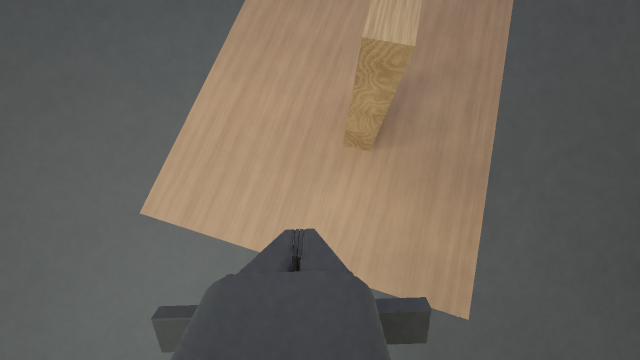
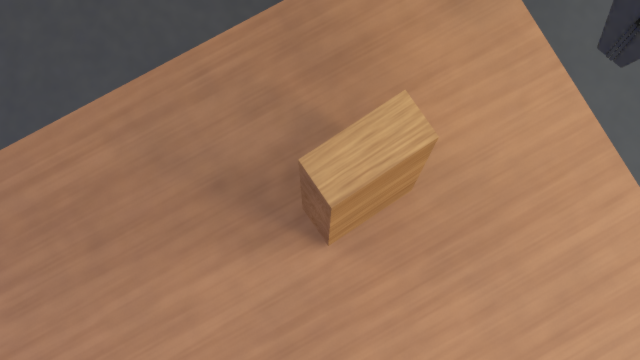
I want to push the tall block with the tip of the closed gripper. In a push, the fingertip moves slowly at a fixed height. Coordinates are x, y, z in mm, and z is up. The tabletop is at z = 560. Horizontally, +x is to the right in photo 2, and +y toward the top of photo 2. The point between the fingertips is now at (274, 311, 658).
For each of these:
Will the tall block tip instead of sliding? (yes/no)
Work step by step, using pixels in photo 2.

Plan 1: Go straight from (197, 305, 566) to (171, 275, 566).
Center of mass: (362, 177)
Path: (428, 113) to (384, 166)
The push is 6 mm up, and the edge of the base is 31 mm past the center of mass.
Tipping takes table friction over about 5.2, and most tables have less.
Answer: no
